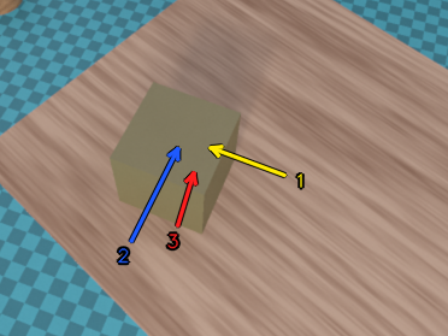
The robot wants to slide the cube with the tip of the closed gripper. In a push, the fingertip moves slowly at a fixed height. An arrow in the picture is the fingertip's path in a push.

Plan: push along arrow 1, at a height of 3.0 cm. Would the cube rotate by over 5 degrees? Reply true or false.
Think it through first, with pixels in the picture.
The push goes from (284, 175) to (211, 147).
In the picture, it goes mostly left.
The center of mass is at (177, 158).
The push's line passes above the center of mass.
Pushing left, above the center of mass, turns it counterclockwise.
Answer: true
